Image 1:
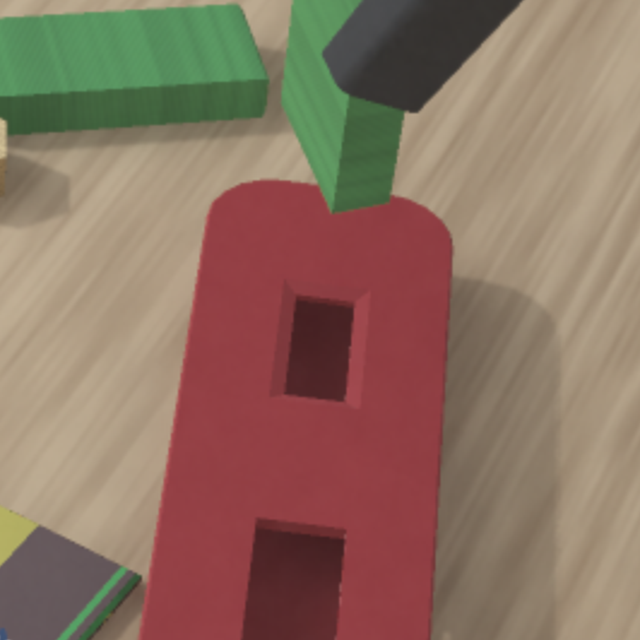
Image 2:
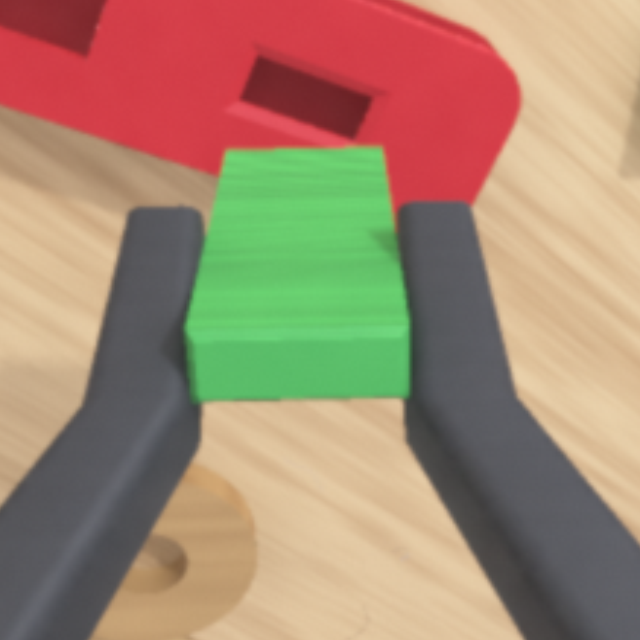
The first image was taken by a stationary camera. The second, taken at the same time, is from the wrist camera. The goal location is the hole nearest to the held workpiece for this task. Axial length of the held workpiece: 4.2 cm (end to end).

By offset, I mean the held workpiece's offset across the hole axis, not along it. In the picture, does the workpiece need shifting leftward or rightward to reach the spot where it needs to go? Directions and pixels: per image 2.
It needs shifting rightward.
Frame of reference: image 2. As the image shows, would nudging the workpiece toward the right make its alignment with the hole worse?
No
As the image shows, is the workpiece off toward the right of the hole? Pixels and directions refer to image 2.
No
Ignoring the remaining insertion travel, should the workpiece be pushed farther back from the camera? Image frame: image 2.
Yes.
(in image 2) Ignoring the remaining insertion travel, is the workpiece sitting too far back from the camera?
No.
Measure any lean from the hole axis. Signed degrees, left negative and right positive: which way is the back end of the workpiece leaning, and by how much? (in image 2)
-5.8°
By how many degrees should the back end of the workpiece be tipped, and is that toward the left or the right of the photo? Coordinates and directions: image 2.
5.8°, toward the right.
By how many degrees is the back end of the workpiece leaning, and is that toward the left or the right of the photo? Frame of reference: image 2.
5.8°, toward the left.
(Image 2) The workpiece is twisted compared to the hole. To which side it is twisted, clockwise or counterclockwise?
Counterclockwise
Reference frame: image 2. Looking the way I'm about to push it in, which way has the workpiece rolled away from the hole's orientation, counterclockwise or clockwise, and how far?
Counterclockwise, 24.1°.
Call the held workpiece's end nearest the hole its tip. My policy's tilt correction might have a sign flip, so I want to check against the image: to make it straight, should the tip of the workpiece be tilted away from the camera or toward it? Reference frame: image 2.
The tip should be tilted toward the camera.
